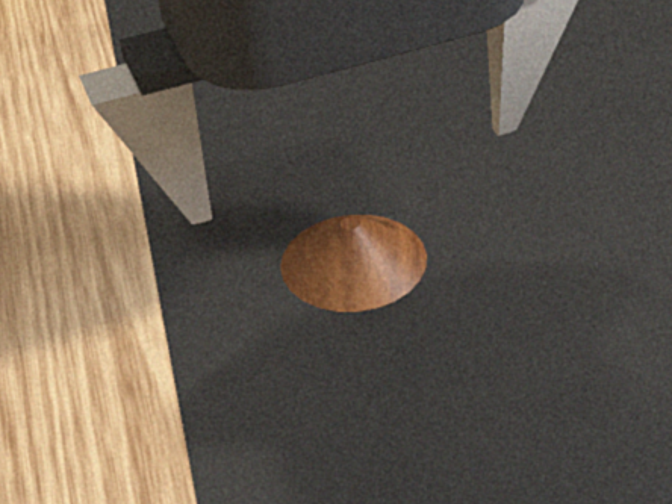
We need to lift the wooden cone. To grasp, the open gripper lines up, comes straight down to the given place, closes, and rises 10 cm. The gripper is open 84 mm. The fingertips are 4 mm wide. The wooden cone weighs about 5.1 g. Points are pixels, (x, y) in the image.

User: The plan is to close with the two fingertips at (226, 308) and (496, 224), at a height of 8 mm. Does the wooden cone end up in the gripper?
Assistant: No
